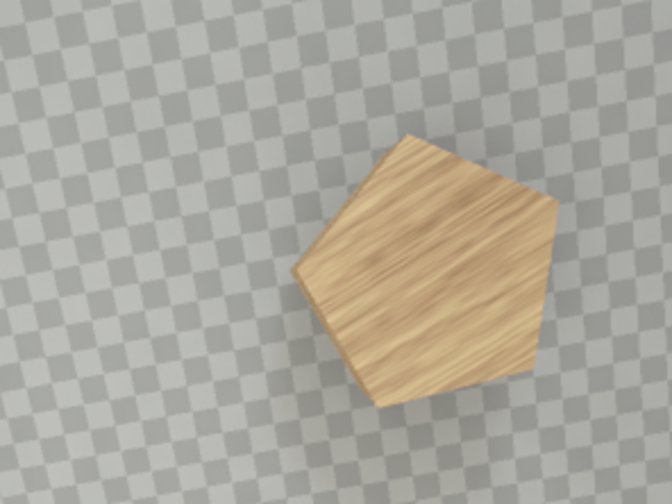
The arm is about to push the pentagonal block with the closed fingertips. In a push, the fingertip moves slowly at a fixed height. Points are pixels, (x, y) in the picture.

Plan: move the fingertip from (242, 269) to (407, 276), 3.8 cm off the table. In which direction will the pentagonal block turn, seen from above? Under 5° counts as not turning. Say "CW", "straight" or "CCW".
straight
